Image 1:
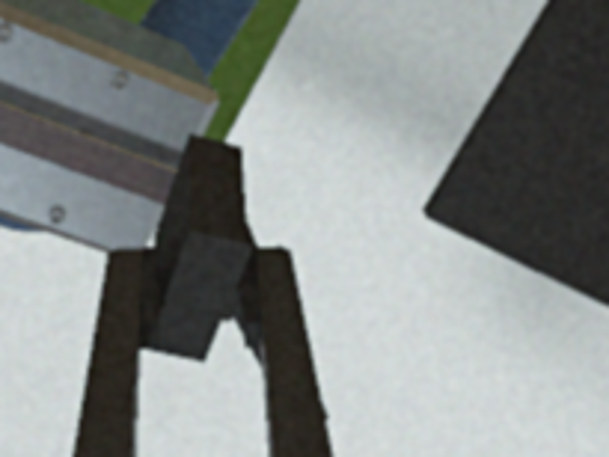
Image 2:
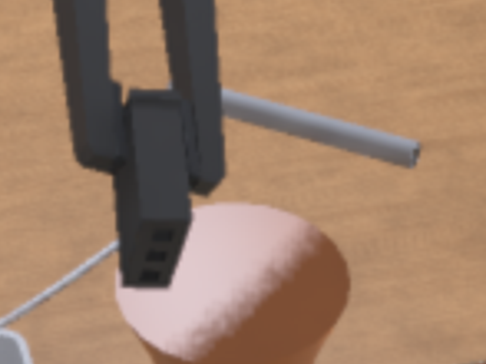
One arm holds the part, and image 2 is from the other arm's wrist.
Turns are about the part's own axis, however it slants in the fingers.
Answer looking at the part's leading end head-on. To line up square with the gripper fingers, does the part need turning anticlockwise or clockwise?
clockwise

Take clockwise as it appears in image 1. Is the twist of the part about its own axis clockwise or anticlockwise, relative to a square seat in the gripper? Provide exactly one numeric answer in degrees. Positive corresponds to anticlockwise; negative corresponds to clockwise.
-17

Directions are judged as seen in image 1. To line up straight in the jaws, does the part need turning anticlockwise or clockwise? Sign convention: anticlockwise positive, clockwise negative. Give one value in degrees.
17

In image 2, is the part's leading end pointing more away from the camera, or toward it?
toward
